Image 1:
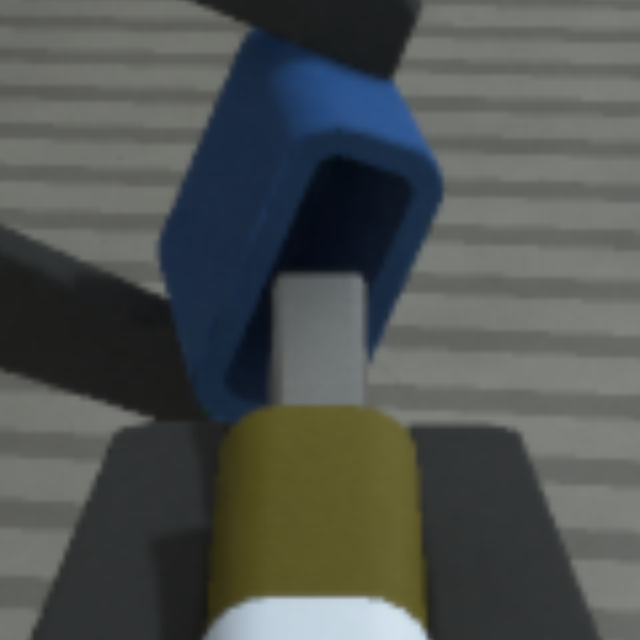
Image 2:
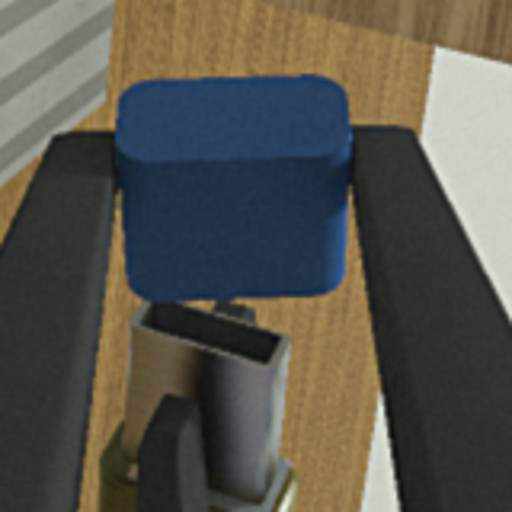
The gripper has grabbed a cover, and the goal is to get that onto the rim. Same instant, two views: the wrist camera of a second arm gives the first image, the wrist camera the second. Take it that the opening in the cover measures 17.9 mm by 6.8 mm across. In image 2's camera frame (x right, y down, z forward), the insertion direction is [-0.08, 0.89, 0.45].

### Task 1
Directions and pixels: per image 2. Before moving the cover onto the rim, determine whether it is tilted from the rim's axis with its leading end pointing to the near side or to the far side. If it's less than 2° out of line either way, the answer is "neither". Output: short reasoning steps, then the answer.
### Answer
Leading end at [235, 258]
20 mm back along its center line: [233, 116]
If it were straight, that would be at [249, 95]
The difference has a component of 19.4 px to the near side
At about 6.12 px/mm, that's 19.4 / 6.12 = 3.2 mm
Its tail end leans asin(3.2 / 20) = 9° that way, so its leading end points to the far side
So: Far side
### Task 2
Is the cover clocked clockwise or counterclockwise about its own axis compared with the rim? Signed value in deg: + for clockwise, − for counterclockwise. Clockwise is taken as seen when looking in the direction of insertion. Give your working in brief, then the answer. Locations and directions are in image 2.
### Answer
Across its leading end, its midline runs from [126, 262] to [343, 254]
Matched to the rim, that would run from [135, 230] to [338, 287]
So it's rolled about 22° counterclockwise
So: -22
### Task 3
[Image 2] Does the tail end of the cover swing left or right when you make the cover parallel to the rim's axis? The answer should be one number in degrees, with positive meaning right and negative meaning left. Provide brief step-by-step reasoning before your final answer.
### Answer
Leading end at [235, 258]
20 mm back along its center line: [233, 116]
If it were straight, that would be at [249, 95]
The difference has a component of 14.7 px left
At about 10.51 px/mm, that's 14.7 / 10.51 = 1.4 mm
Its tail end leans asin(1.4 / 20) = 4° that way, so its leading end points right
So: 4
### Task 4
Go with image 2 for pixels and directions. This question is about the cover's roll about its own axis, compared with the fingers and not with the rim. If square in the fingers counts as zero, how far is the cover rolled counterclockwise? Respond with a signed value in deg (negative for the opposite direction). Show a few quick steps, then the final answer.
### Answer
Across its leading end, its midline runs from [126, 262] to [343, 254]
Square in the fingers, that would run from [126, 260] to [343, 256]
So it's rolled about 1° counterclockwise
So: 1
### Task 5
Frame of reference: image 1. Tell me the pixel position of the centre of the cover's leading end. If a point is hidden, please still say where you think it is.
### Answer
[318, 287]
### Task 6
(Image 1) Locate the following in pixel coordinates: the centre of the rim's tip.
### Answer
[318, 395]
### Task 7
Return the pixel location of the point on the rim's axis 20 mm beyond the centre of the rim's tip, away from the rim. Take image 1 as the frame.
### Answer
[319, 248]
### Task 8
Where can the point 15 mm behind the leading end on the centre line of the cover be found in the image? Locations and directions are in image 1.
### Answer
[281, 192]
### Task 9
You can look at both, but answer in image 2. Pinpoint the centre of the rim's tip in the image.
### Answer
[210, 330]
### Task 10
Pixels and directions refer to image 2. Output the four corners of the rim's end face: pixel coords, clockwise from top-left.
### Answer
[147, 291], [293, 336], [276, 371], [127, 324]
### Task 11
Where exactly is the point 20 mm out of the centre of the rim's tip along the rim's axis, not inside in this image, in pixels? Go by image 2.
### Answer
[222, 177]
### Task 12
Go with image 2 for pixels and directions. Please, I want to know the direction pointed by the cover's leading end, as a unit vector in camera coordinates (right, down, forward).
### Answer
[0.00, 0.81, 0.59]
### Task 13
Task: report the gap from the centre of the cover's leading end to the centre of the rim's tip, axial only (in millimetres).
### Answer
10.4
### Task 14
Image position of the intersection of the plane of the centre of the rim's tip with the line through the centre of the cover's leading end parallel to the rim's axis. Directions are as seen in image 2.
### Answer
[228, 336]
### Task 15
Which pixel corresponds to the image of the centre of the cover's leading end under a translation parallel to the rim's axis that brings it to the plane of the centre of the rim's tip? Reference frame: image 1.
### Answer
[317, 366]
